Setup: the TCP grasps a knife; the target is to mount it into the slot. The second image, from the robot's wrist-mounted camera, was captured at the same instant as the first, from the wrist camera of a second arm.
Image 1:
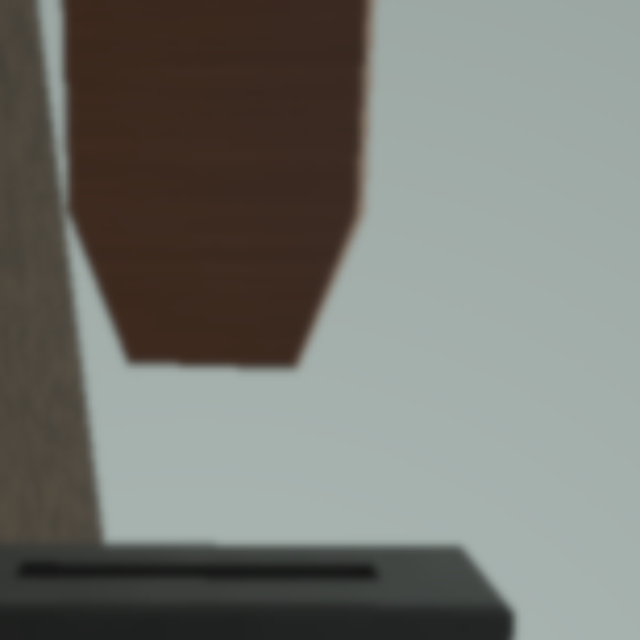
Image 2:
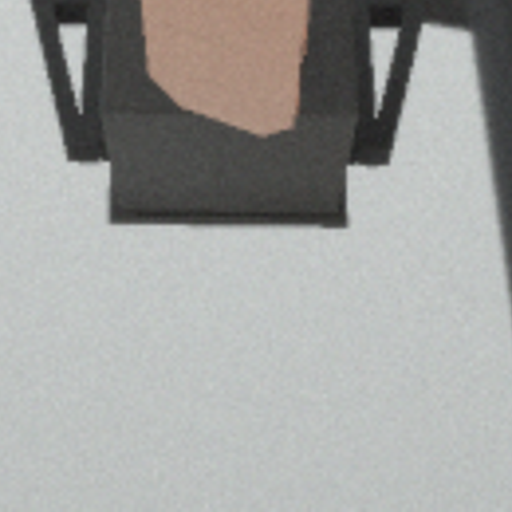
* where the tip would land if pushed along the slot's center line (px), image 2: (222, 144)
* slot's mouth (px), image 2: (228, 47)
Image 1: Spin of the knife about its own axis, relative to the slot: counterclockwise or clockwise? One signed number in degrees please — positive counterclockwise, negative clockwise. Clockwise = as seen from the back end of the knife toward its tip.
-19
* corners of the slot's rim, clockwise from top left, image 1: (21, 562), (373, 564), (381, 580), (13, 578)
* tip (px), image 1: (211, 366)
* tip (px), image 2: (222, 118)
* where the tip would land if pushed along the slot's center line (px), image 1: (210, 531)
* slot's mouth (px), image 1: (197, 571)
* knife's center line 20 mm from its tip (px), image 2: (222, 53)
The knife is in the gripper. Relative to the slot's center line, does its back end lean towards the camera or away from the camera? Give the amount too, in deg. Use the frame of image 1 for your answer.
0°
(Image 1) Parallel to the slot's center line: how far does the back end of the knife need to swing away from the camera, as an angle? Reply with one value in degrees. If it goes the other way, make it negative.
0
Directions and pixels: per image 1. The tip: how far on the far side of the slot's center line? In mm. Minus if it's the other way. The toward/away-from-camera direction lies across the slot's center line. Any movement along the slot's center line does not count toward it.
11.8
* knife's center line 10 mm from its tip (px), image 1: (213, 172)
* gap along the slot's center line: 9.3 mm
